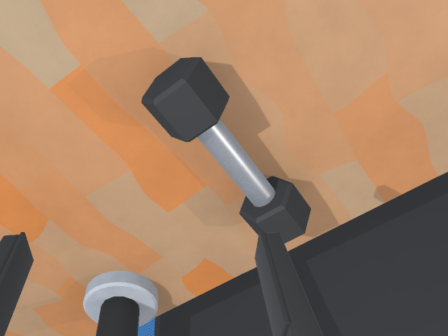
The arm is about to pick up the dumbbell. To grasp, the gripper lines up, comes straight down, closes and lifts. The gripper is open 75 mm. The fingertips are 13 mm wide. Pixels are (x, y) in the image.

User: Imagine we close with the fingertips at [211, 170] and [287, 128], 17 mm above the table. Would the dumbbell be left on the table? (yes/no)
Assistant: no
